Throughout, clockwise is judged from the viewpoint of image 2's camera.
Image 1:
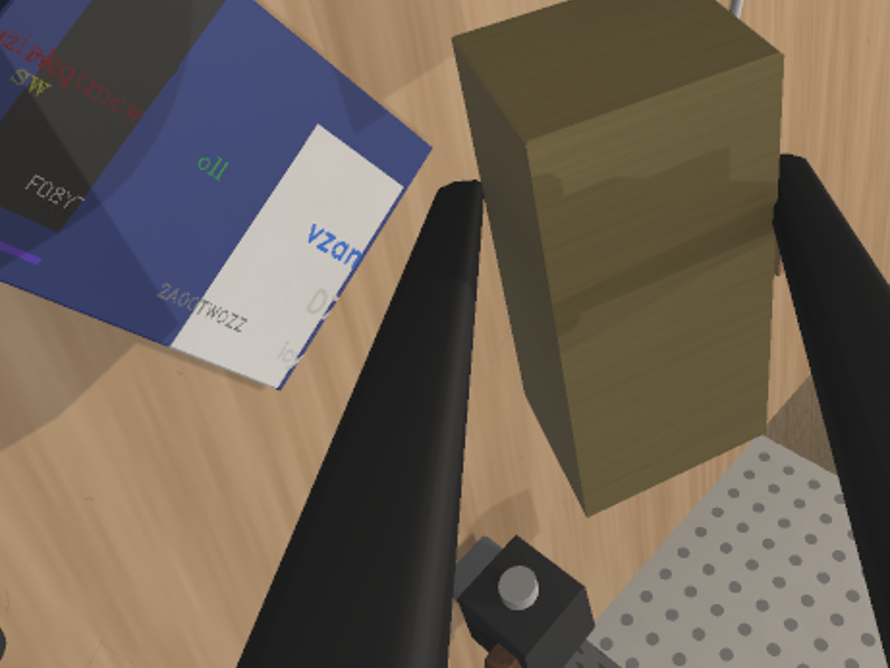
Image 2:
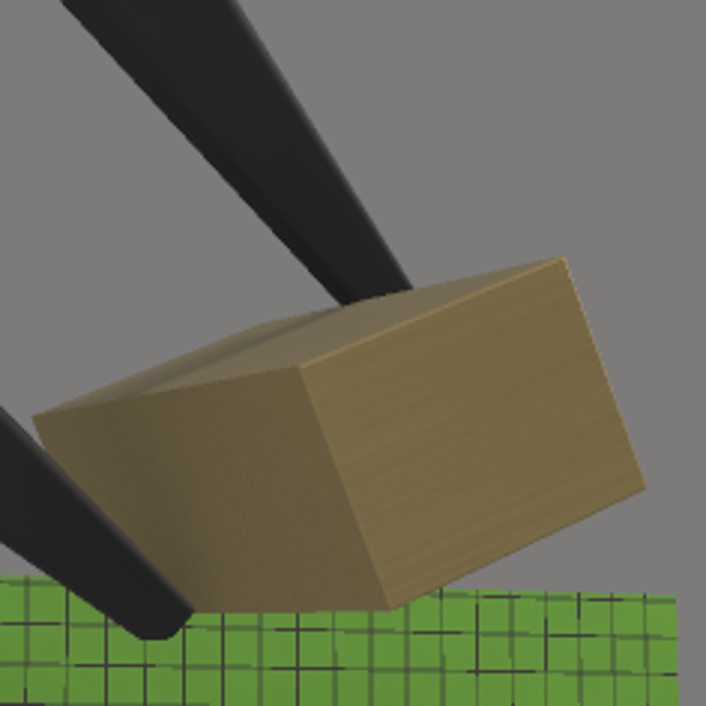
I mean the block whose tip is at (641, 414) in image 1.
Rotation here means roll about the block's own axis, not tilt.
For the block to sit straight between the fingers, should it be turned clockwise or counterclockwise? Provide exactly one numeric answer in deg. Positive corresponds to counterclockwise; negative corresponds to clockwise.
23
